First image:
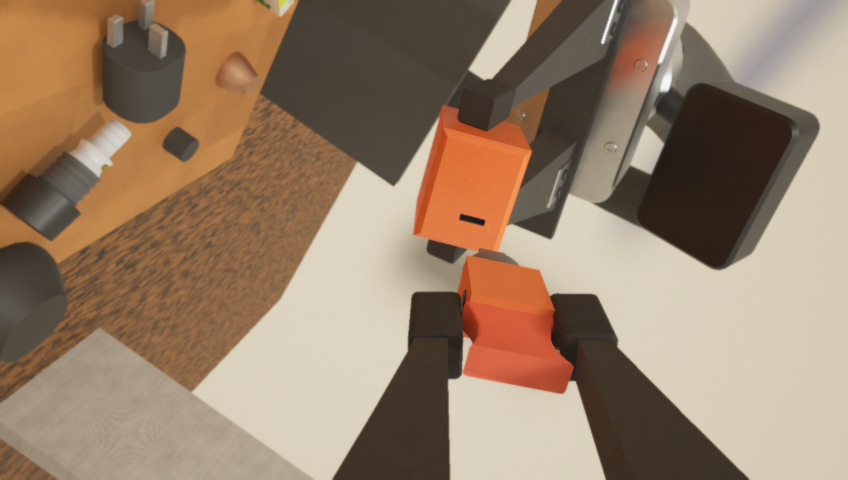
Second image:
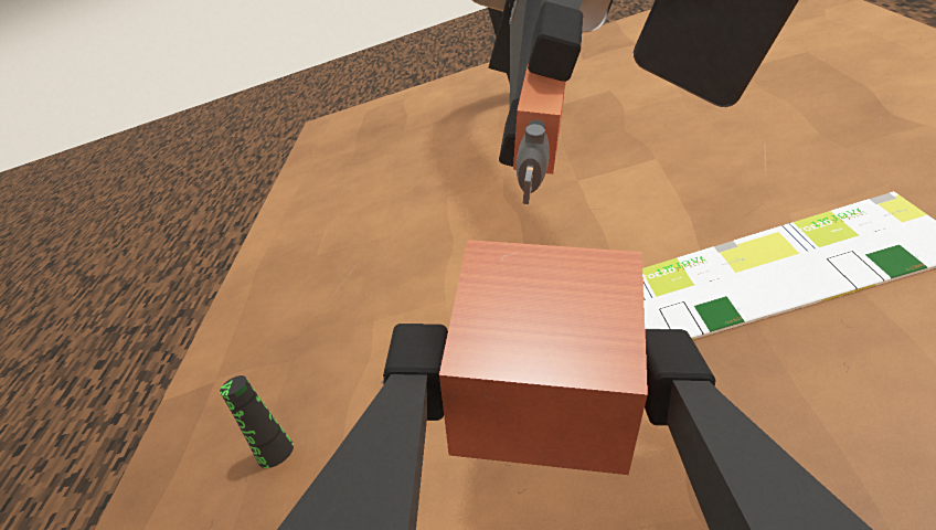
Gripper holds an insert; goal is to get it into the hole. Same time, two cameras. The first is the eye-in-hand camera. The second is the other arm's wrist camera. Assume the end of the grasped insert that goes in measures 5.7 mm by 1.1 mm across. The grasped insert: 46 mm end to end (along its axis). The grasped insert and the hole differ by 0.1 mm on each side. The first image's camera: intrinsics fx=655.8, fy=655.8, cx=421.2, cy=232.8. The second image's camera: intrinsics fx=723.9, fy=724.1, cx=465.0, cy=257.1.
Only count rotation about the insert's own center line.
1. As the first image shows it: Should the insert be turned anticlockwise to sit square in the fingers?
yes
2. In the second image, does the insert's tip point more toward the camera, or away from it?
toward
